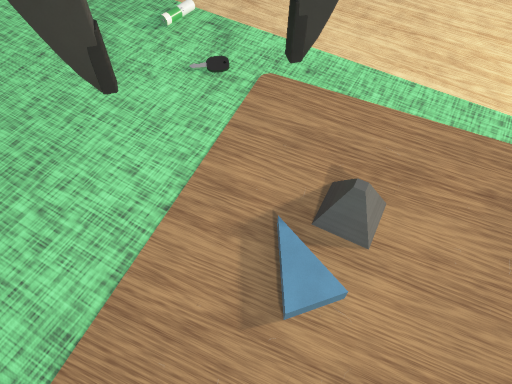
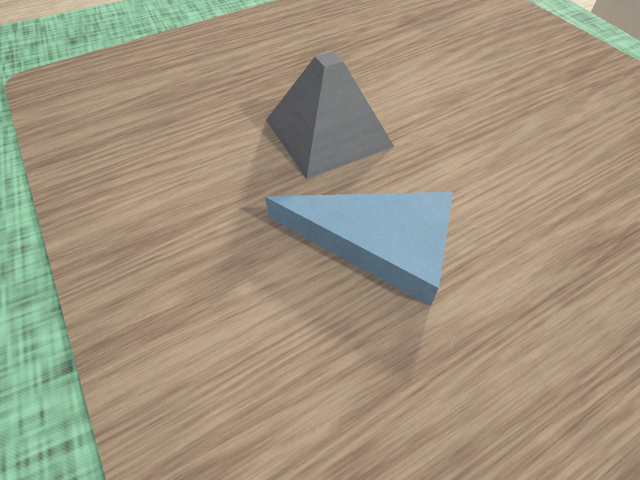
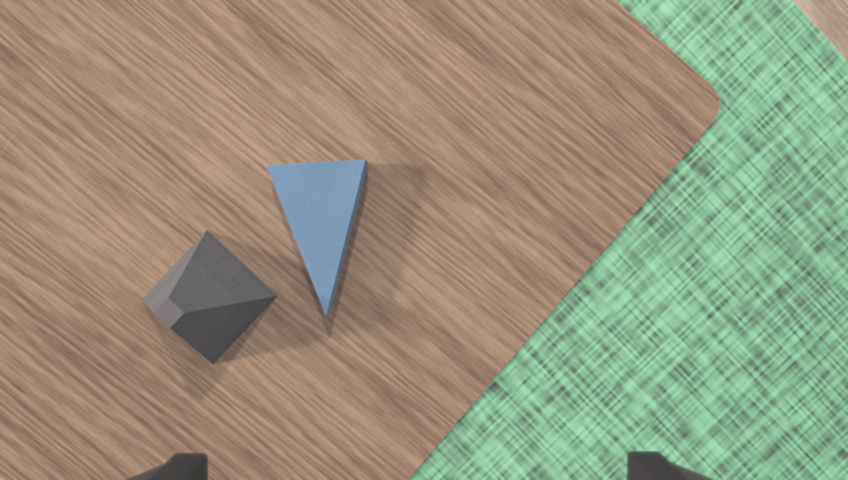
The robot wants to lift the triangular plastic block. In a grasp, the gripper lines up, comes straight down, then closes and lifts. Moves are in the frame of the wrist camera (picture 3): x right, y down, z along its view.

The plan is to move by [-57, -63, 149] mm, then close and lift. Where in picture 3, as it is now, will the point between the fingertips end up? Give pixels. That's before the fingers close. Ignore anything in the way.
[308, 206]

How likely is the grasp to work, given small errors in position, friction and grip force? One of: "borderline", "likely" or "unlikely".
likely
